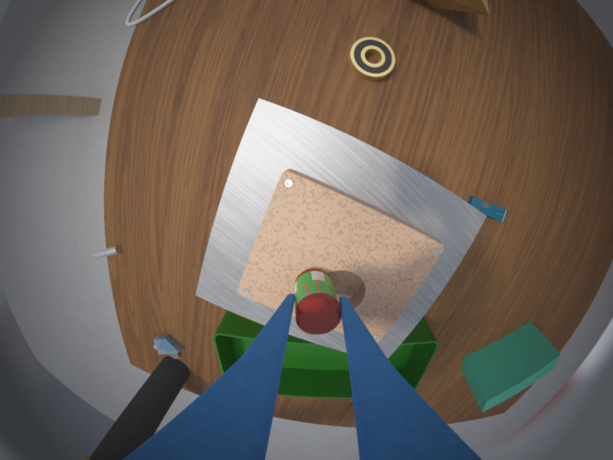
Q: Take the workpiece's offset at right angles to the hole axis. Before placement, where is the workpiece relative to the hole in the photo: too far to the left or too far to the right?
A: It's too far to the left.
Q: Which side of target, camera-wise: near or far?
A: Near.
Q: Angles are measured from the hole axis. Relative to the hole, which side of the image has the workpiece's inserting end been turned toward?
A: Left
